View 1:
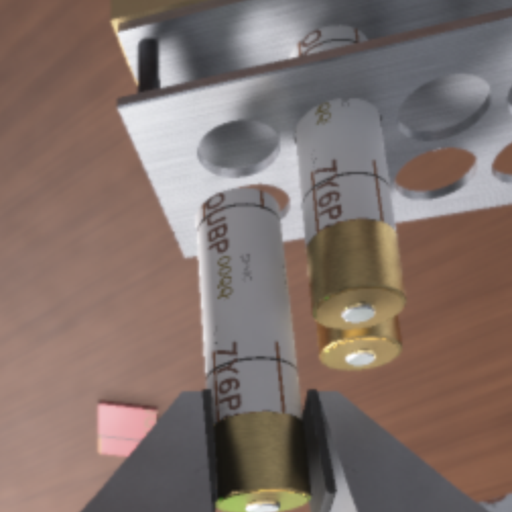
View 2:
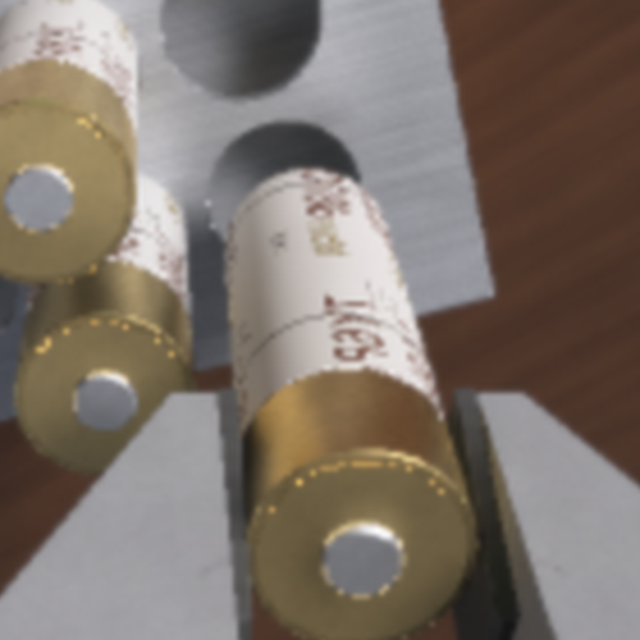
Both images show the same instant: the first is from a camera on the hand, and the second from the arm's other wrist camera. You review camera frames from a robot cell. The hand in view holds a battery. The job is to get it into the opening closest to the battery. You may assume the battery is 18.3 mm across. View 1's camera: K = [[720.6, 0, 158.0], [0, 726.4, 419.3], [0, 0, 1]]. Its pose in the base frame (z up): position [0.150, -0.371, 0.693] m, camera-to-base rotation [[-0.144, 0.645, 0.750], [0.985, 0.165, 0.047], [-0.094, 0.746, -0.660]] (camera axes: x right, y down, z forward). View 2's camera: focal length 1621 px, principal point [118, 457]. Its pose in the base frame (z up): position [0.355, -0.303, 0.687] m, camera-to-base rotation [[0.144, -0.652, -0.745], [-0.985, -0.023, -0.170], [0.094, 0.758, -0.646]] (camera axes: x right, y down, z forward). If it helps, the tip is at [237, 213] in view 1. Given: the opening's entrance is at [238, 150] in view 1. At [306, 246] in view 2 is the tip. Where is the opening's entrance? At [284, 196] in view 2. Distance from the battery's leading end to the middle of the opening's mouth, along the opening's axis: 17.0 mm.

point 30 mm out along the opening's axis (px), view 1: [245, 265]
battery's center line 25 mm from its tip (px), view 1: [246, 314]
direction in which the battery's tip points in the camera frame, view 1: [-0.03, -0.93, 0.36]
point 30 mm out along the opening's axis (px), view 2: [306, 289]
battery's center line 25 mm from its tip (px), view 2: [322, 339]
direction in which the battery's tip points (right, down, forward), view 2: [0.03, -0.48, 0.87]
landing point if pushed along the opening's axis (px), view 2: [293, 196]
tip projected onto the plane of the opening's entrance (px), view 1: [233, 150]

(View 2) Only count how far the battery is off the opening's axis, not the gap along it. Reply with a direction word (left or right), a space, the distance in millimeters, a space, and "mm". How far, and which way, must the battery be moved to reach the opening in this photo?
left 1 mm

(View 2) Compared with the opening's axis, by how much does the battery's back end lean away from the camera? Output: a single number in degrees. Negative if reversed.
0
